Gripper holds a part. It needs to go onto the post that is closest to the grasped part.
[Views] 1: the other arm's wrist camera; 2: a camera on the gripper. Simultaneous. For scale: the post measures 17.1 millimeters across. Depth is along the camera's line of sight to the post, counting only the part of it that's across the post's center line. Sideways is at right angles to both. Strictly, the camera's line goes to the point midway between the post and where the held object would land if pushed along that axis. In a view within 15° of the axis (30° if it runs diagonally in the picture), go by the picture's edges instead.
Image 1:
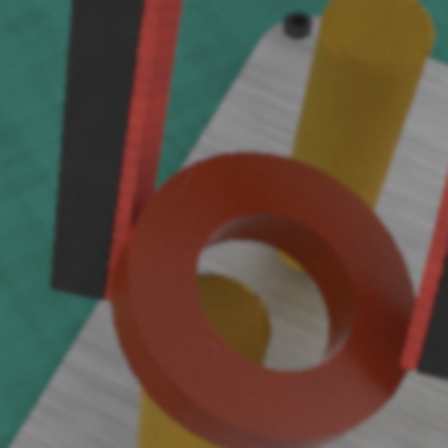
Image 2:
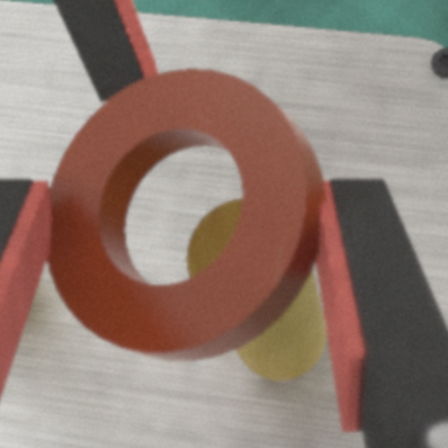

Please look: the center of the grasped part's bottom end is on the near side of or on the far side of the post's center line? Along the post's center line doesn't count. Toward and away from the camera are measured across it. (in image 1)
near side
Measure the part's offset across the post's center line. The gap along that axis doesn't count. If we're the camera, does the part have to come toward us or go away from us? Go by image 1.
away from us
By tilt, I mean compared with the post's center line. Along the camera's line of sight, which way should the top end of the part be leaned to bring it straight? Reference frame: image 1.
Away from the camera
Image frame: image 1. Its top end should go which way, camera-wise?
Away from the camera.
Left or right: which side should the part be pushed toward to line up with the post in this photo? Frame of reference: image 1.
left
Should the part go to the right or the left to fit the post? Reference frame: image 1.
It should go to the left.
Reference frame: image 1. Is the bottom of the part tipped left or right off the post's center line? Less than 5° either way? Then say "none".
left
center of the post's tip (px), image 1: [207, 323]
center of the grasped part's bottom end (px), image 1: [253, 314]
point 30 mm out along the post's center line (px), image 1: [228, 188]
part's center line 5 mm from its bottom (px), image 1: [269, 298]
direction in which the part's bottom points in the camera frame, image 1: [-0.28, 0.30, 0.91]
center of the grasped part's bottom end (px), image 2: [193, 219]
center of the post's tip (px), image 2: [246, 254]
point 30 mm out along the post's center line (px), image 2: [216, 185]
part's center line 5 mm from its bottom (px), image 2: [176, 209]
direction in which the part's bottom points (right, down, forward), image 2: [0.41, 0.33, 0.85]
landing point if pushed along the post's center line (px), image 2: [204, 239]
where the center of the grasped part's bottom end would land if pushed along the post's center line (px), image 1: [245, 350]
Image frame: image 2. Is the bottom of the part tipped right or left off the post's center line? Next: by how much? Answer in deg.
right, 16°
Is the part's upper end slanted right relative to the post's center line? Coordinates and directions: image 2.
no
